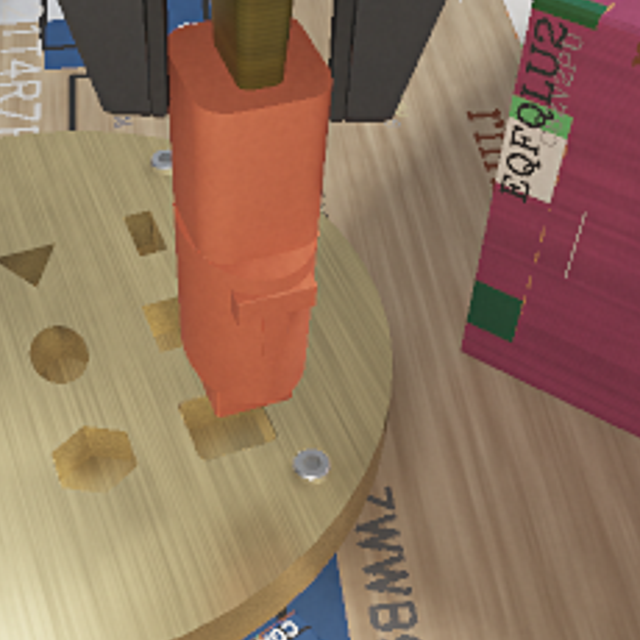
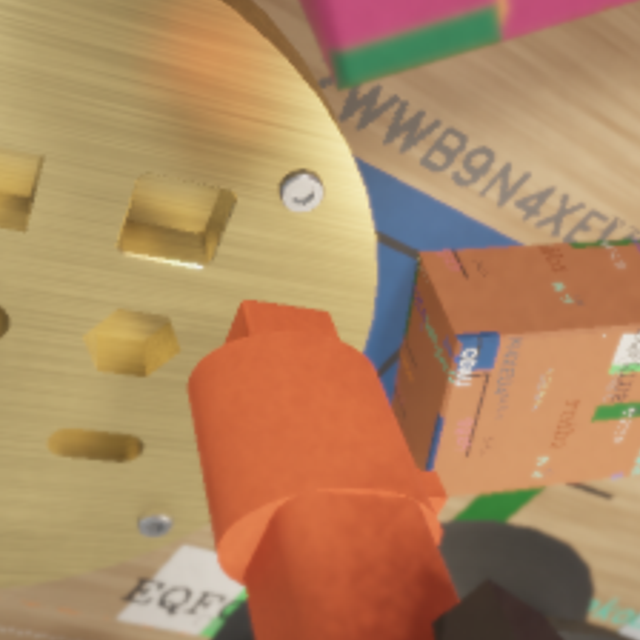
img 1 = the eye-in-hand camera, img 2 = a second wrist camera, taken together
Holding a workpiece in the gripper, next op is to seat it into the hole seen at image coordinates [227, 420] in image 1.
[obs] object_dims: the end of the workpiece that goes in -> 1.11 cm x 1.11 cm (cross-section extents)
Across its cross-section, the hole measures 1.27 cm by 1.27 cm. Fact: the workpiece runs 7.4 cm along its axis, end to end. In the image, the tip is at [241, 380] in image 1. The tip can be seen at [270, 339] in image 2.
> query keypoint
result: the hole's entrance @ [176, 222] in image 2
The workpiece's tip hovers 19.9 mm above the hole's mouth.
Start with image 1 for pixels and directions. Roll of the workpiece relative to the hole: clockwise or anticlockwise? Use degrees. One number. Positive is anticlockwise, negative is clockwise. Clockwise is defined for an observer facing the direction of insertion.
0
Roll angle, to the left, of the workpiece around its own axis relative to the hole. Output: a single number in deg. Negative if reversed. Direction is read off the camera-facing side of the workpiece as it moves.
0
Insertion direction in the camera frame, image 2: [-0.17, -0.60, 0.78]
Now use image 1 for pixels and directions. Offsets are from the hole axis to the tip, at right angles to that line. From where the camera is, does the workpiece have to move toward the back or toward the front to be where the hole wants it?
back
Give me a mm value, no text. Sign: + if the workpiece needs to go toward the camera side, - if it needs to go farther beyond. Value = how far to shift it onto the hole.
-9.6
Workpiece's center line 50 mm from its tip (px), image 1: [248, 28]
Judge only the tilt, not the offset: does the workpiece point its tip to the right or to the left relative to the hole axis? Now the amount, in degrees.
Left, 3°
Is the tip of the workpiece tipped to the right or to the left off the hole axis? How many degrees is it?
Left, 3°
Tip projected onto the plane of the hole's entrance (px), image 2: [248, 236]
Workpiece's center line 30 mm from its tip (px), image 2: [337, 559]
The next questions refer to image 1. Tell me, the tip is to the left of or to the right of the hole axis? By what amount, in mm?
Right, 2.7 mm
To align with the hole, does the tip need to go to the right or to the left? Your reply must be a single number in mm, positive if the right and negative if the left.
-2.7
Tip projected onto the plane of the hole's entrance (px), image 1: [247, 466]
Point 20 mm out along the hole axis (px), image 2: [188, 328]
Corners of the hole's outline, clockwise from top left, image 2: [141, 173], [237, 193], [208, 268], [115, 251]
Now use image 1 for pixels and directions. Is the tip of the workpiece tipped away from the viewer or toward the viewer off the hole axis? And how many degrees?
Away, 1°
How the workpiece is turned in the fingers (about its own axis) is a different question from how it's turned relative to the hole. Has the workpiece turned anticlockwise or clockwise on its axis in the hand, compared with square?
Anticlockwise
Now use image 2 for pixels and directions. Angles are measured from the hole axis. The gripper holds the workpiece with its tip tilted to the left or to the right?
The tip is tilted to the left.
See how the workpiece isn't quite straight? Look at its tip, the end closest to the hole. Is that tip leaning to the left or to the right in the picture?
Left
